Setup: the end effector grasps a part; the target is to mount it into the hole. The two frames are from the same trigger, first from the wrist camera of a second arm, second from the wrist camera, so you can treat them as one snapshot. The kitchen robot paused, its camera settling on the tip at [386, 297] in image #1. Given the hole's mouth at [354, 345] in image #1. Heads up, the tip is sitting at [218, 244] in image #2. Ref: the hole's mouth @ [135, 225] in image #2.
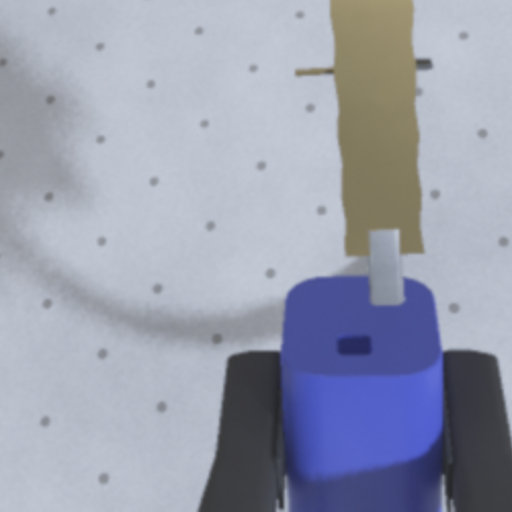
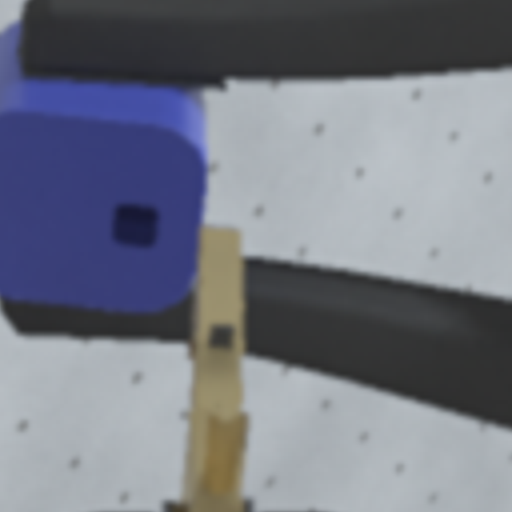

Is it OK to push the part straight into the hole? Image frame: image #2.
Not yet. Move the part 7.4 mm to the left and 2.9 mm away from the viewer. Then slide it straight in.
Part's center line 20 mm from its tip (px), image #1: [377, 127]
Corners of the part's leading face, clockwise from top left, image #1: [369, 289], [402, 287], [404, 304], [370, 306]
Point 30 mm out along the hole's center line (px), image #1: [348, 110]
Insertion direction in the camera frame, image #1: [0.04, 0.96, 0.29]
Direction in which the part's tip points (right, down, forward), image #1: [0.07, 0.96, 0.26]
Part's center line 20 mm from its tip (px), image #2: [216, 353]
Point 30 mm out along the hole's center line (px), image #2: [130, 375]
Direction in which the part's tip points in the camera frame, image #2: [0.10, -0.27, 0.96]
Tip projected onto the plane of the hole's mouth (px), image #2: [215, 196]
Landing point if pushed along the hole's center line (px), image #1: [388, 380]

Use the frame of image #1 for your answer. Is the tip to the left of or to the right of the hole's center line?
Right

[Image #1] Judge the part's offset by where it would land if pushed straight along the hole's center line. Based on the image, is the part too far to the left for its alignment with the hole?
No

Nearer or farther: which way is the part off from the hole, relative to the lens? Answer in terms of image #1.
Nearer

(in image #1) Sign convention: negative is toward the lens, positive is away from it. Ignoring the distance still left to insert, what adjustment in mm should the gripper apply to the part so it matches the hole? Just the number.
7.0
